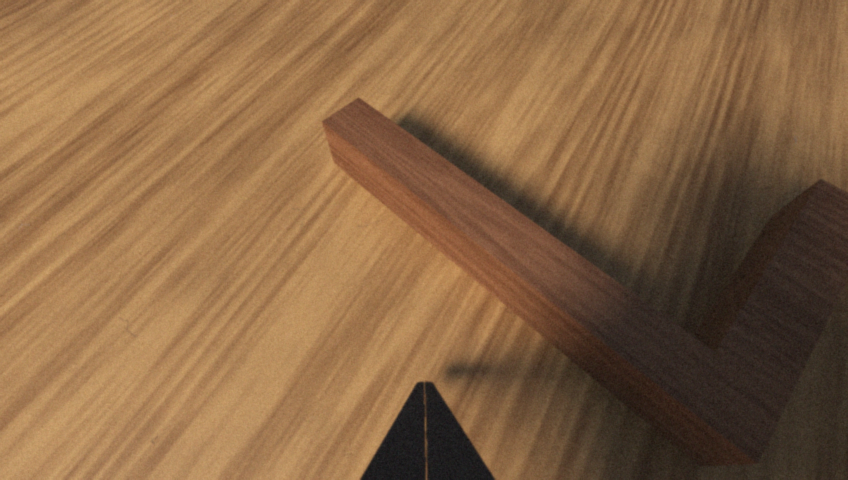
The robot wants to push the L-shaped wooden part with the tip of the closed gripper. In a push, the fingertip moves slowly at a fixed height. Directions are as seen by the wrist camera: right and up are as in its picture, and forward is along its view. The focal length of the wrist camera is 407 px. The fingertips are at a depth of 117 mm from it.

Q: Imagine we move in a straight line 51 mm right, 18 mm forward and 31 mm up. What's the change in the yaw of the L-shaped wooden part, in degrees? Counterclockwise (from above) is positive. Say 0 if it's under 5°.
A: 0
